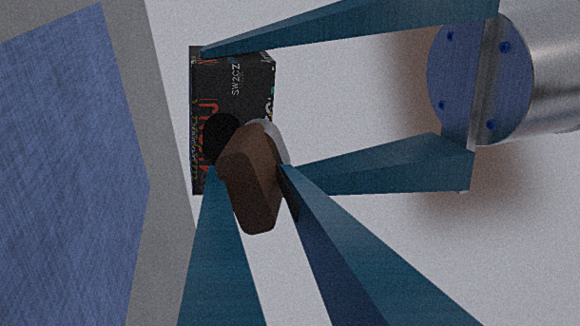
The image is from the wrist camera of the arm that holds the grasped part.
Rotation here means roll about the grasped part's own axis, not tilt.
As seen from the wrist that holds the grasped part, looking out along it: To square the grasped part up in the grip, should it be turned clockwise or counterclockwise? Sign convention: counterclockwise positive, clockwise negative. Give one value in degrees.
-24
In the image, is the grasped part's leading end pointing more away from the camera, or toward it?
away
